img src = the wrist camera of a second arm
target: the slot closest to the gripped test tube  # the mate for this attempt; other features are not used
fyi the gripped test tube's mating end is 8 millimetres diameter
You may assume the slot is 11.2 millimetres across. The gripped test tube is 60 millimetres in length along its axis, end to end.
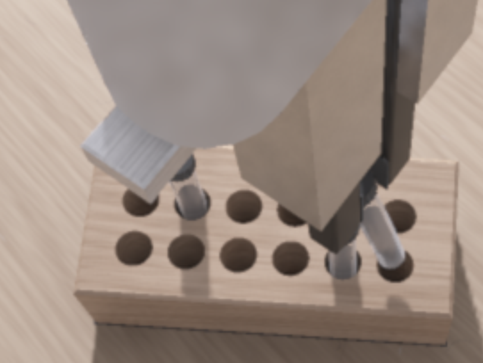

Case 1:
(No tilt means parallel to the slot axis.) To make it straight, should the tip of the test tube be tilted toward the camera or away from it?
The tip should be tilted 2° toward the camera.
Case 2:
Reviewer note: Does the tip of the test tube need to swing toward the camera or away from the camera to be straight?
The tip needs to swing 2° toward the camera.
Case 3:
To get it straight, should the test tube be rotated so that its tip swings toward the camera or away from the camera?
Toward the camera
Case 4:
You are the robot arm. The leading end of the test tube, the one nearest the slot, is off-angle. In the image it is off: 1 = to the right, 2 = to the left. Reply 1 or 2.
1
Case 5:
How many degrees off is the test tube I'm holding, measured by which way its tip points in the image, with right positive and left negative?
10°
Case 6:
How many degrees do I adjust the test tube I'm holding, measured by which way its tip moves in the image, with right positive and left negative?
-10°
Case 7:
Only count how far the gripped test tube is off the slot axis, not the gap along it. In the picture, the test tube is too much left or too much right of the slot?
Too much left
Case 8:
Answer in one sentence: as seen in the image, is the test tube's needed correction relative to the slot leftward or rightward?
Its needed correction is rightward.
